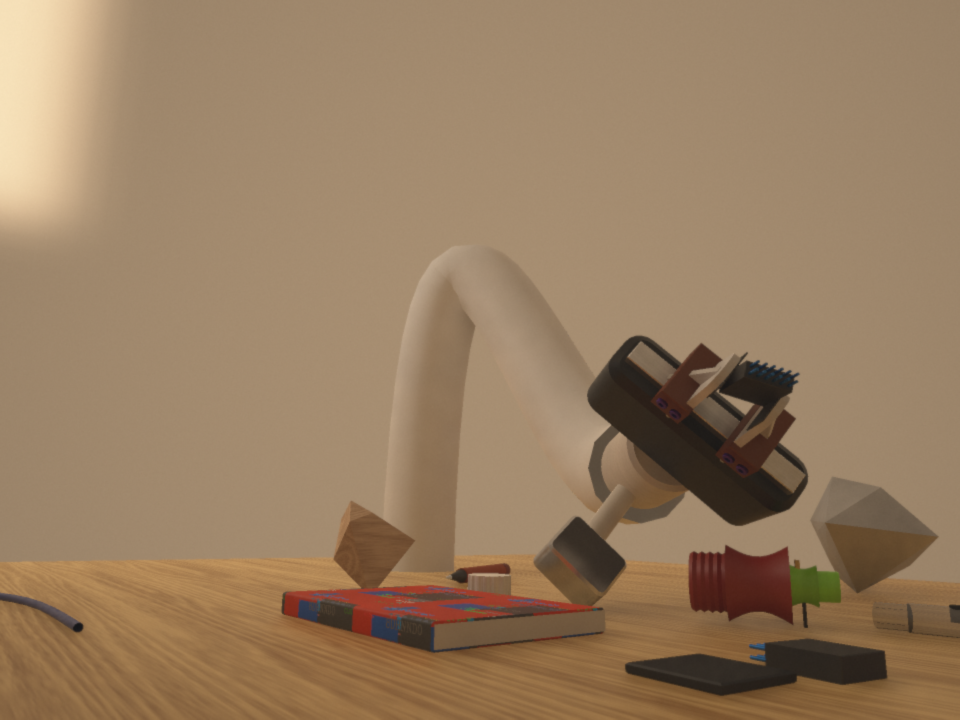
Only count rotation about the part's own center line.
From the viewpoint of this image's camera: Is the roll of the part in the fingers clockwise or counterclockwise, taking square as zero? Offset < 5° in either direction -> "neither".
counterclockwise
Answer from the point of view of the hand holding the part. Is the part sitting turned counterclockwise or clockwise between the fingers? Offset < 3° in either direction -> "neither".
clockwise
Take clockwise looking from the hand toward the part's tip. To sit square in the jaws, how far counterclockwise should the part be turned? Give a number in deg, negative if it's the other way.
25
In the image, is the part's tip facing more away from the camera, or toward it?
toward
